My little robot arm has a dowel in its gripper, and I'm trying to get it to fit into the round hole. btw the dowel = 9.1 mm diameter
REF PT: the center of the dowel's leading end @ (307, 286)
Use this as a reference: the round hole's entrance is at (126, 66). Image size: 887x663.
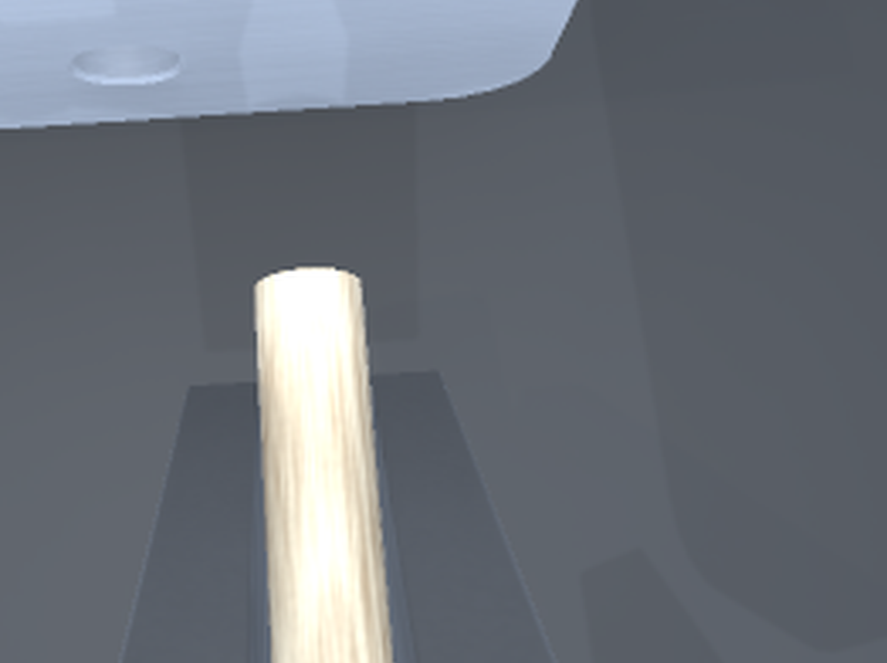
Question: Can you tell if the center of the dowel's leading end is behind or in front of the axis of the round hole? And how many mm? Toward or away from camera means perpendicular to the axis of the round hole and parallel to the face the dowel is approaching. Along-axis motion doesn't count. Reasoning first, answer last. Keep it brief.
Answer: Leading end at (307, 286), round hole at (126, 66)
Gap along the axis ≈ 19.2 mm
Pushed straight in, it lands at (293, 74)
Its miss has a component of 15.6 px away from the viewer
Scale that way ≈ 3.67 px/mm
Offset = 15.6 / 3.67 = 4.3 mm
Answer: behind, 4.3 mm

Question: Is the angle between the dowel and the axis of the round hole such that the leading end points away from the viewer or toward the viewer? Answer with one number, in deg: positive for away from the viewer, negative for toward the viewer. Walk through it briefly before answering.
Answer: If it were straight, the dowel would be seen about 80° from end-on
It's seen about 71° from end-on
Its back end leans 80 - 71 = 9° toward the viewer, so its leading end points away from the viewer
Answer: 9

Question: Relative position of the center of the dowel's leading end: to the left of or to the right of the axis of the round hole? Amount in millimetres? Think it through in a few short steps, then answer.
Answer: Leading end at (307, 286), round hole at (126, 66)
Gap along the axis ≈ 19.2 mm
Pushed straight in, it lands at (293, 74)
Its miss has a component of 166.2 px to the right
Scale that way ≈ 11.31 px/mm
Offset = 166.2 / 11.31 = 14.7 mm
Answer: right, 14.7 mm

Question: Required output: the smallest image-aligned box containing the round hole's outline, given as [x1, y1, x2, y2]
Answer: [72, 47, 180, 83]

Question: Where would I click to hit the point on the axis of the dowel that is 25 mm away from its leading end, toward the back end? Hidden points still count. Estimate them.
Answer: (328, 602)

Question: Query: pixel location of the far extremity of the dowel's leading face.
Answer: (305, 303)

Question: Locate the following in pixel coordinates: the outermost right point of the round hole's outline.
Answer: (180, 63)

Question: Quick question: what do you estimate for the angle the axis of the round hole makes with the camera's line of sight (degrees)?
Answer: 71°

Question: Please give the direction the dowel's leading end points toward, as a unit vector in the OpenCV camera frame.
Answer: [-0.04, -0.87, 0.49]

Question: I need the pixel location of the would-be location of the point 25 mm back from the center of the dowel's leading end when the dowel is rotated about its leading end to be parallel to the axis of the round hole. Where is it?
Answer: (329, 604)
